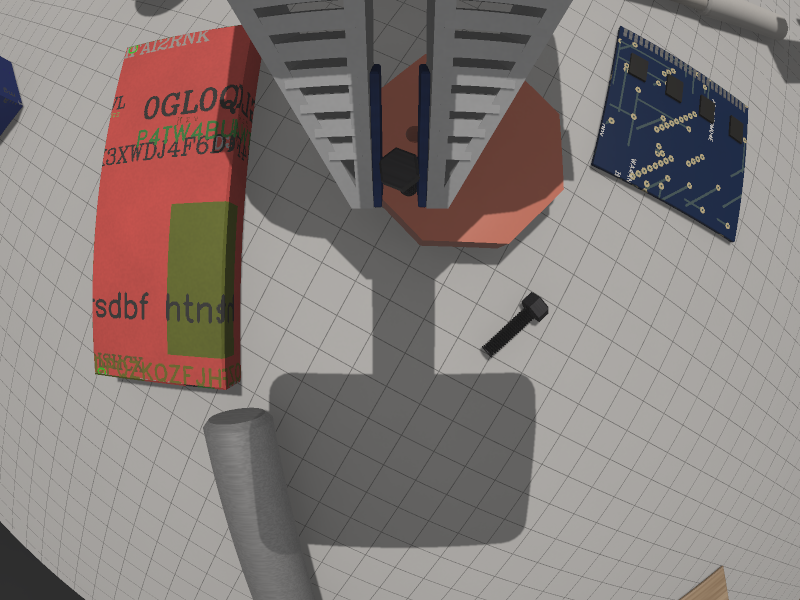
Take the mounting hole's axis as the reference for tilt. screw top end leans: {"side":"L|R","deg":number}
{"side":"L","deg":6}
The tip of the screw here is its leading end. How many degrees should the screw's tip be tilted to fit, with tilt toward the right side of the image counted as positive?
-6°
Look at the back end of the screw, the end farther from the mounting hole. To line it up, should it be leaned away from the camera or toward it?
Away
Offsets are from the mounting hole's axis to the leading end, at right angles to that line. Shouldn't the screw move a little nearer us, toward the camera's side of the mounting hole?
No
